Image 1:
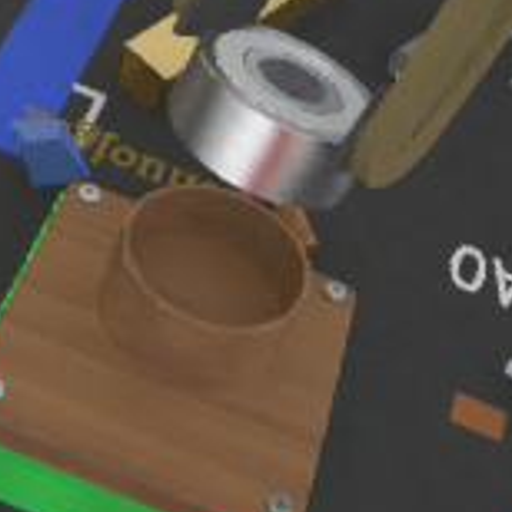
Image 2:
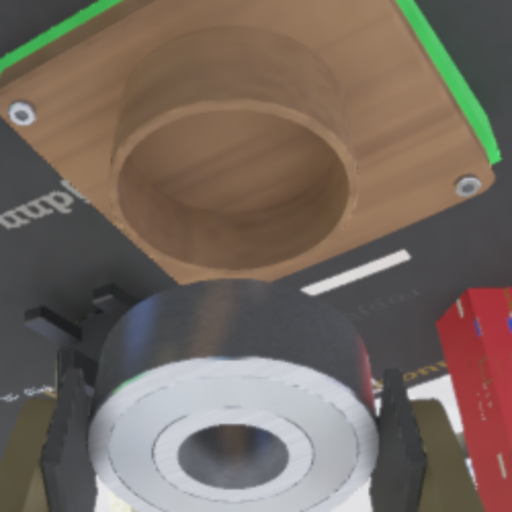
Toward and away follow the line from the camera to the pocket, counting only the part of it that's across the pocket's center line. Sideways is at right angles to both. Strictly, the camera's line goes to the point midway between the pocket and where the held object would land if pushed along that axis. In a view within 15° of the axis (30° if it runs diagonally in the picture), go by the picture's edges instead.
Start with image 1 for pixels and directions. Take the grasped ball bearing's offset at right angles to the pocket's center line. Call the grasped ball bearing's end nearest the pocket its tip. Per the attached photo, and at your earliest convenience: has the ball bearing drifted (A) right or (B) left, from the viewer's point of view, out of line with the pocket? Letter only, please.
B
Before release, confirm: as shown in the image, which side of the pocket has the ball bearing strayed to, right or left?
Left
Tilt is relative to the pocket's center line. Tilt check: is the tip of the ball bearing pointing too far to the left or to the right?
left
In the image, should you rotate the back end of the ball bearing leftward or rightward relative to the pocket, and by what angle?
Leftward, 5°
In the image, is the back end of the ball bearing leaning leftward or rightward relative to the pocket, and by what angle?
Rightward, 5°
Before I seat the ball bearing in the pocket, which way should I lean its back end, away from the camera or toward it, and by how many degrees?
Toward the camera, by 11 degrees.
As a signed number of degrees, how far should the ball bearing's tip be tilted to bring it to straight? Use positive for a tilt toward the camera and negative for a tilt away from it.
-11°
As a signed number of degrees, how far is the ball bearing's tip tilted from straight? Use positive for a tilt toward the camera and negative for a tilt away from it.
+11°
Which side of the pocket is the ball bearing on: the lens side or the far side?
the lens side
